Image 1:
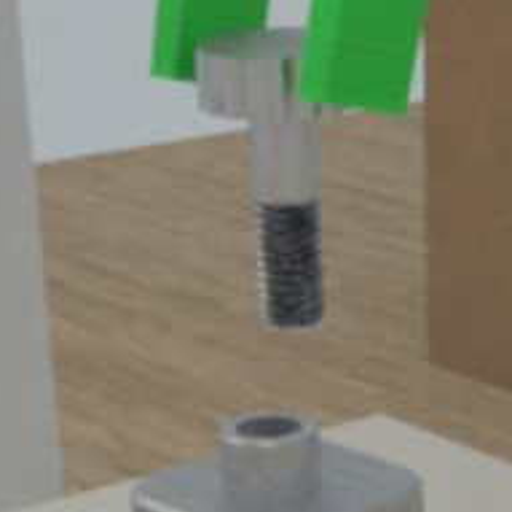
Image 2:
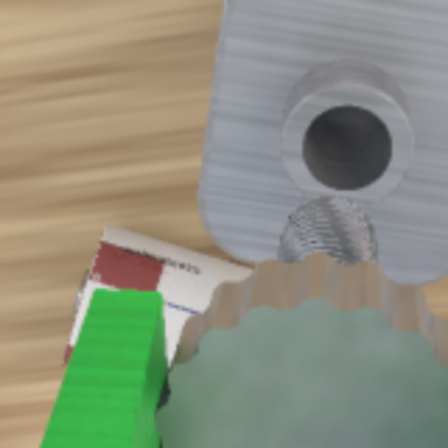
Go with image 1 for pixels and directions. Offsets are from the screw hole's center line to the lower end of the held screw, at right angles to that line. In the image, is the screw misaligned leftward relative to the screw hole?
No

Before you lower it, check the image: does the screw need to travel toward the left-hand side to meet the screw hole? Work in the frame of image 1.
Yes

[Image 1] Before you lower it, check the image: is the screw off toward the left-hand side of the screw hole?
No

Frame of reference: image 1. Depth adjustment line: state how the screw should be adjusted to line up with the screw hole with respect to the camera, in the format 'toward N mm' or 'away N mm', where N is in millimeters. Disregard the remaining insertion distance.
toward 1.9 mm

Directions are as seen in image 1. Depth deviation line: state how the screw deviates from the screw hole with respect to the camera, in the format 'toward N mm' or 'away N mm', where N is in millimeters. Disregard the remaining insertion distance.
away 1.9 mm

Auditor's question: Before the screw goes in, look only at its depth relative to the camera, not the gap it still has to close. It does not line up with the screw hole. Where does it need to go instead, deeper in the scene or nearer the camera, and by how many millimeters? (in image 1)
Nearer the camera, 1.9 mm

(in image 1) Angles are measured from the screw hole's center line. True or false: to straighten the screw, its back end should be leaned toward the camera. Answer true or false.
false

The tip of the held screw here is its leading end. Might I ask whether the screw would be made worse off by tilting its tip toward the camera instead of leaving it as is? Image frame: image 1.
No
